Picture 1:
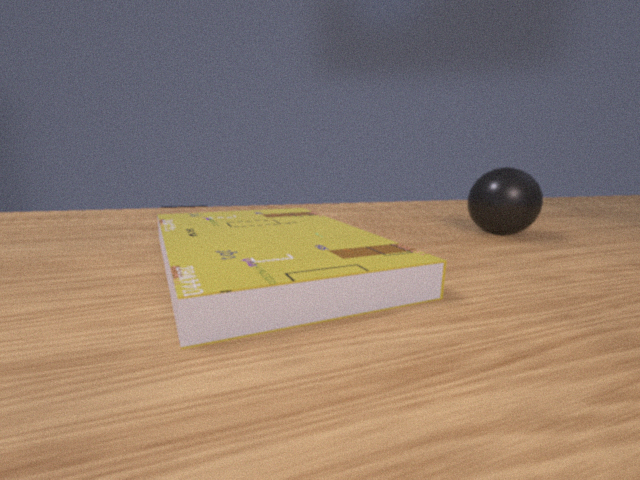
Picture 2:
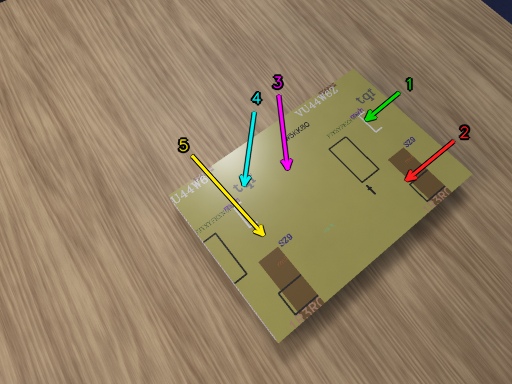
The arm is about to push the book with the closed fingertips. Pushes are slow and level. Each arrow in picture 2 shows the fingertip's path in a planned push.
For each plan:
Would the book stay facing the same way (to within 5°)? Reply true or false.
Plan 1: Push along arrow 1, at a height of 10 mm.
true
